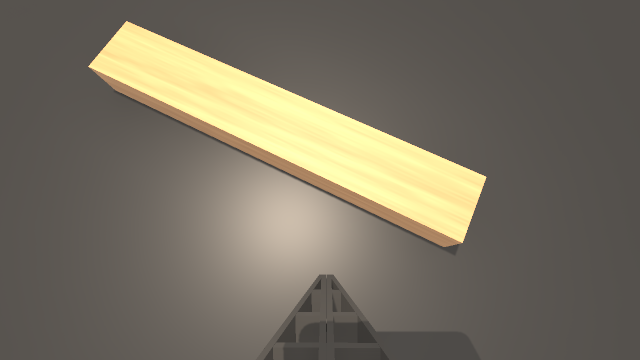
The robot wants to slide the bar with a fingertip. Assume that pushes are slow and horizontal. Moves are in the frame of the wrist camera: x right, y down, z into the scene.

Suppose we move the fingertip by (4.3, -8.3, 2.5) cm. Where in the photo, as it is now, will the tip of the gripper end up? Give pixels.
(398, 128)

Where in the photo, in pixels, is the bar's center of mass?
(276, 127)

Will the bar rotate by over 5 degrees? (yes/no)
yes
